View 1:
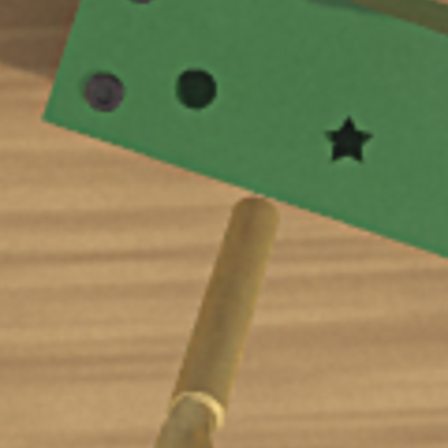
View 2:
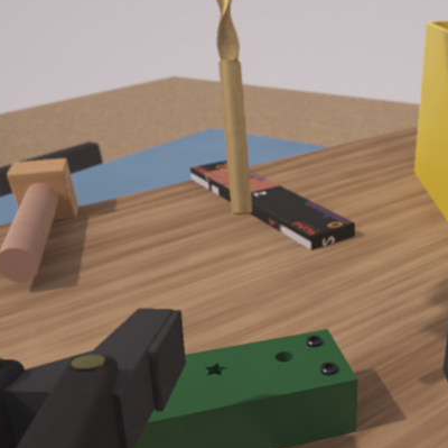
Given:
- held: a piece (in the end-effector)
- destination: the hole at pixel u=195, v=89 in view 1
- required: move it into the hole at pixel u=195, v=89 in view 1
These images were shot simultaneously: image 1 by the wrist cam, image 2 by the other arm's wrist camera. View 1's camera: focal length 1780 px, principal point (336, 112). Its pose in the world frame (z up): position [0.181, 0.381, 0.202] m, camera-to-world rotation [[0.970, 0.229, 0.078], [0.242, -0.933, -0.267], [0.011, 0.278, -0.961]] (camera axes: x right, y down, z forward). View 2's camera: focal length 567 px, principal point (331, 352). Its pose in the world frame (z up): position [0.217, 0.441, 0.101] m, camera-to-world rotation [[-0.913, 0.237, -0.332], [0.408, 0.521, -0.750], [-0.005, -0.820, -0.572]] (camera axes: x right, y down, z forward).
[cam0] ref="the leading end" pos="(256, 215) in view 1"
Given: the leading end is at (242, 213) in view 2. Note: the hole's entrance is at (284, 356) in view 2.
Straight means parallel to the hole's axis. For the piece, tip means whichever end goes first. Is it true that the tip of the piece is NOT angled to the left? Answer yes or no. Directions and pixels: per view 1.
yes
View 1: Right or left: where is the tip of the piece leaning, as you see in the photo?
right
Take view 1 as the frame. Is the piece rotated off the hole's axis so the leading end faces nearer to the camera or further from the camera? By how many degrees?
nearer, 13°
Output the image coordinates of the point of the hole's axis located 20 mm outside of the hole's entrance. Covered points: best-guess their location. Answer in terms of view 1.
(182, 144)
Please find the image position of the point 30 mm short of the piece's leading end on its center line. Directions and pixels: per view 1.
(190, 431)
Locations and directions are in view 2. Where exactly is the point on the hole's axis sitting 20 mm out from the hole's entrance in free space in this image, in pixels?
(279, 286)
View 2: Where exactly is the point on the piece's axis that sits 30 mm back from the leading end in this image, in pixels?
(228, 51)
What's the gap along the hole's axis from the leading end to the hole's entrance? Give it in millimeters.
39.6 mm
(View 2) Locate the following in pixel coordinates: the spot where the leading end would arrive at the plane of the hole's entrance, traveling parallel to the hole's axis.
(257, 367)
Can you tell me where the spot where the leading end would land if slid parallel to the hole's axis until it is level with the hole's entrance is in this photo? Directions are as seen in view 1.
(268, 92)
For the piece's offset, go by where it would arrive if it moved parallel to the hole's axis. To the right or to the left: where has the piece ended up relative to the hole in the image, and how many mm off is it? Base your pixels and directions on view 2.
To the left, 6.9 mm
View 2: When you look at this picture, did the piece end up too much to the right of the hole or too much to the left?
left
